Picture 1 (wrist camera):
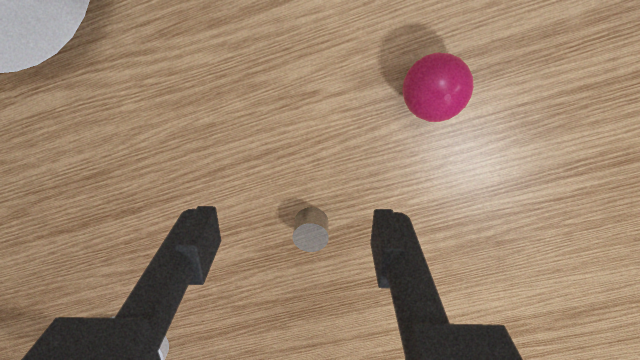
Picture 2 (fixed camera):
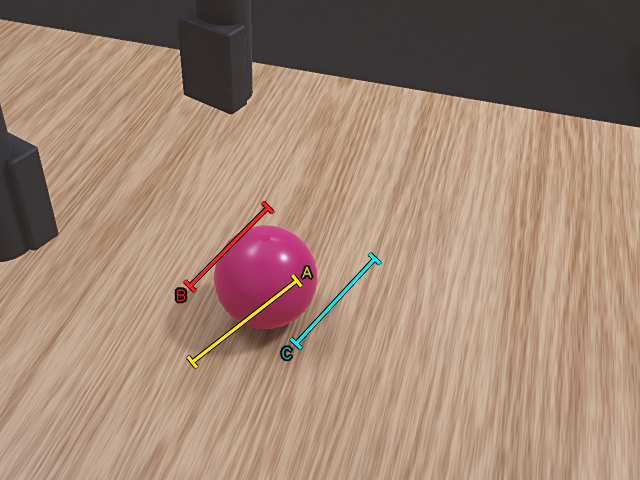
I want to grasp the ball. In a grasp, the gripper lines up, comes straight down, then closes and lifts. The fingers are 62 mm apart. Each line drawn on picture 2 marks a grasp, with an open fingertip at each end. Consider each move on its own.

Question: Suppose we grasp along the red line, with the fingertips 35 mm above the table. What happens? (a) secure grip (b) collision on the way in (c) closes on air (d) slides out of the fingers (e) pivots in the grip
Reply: d

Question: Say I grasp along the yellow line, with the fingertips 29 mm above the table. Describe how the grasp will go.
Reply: A finger hits the ball on the way in.

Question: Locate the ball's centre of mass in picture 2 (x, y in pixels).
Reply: (265, 277)
